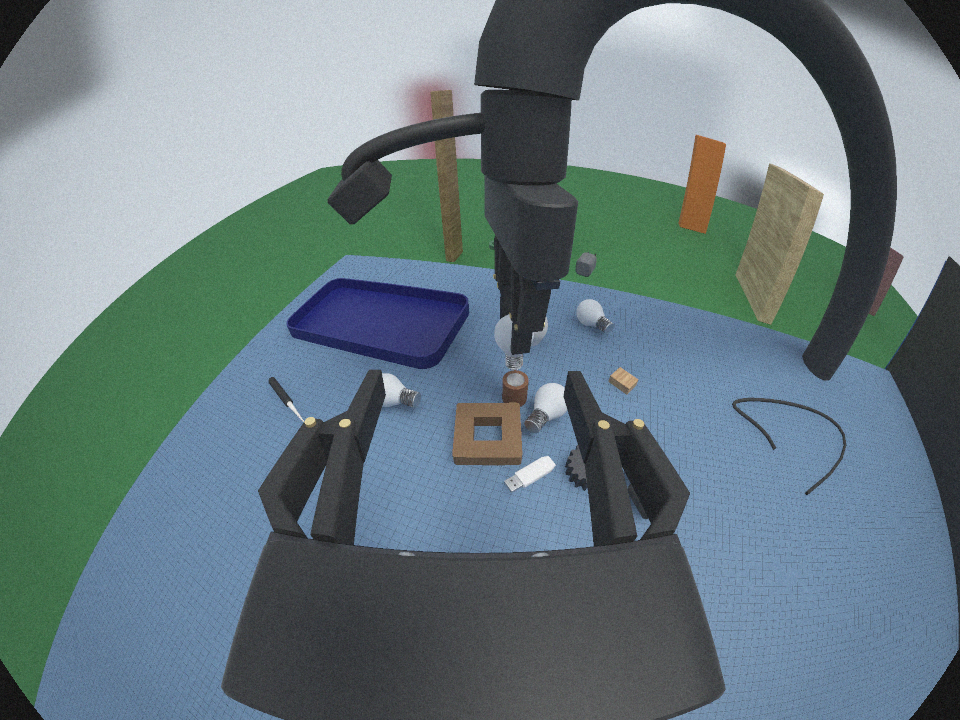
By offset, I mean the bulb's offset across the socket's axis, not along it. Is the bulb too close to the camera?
No.
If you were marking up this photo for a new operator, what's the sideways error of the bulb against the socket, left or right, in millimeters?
Left, 2.1 mm
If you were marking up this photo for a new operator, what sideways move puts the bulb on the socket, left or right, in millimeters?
Right, 2.1 mm
